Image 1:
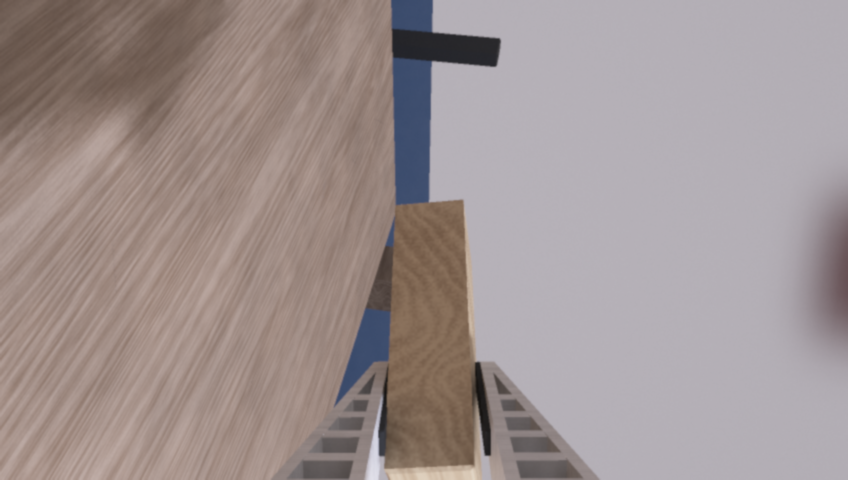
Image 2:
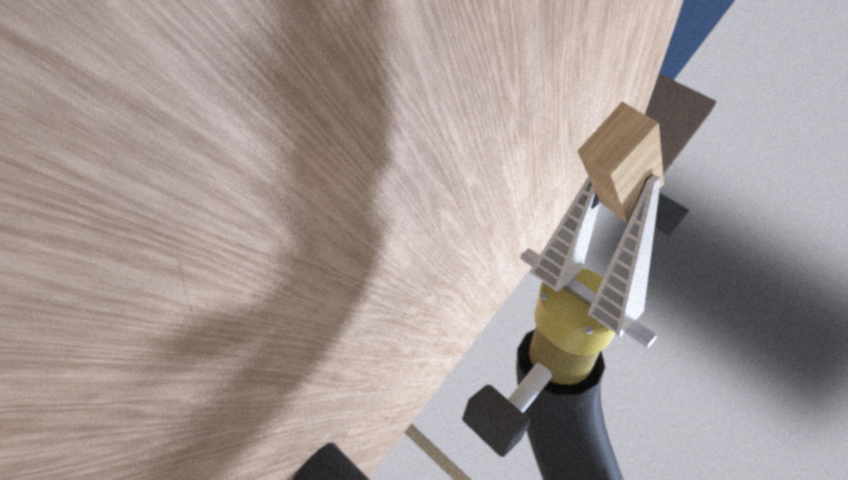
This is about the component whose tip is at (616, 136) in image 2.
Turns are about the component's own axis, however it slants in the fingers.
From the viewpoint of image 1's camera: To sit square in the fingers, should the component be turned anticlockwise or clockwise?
clockwise
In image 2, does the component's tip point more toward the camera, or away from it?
toward
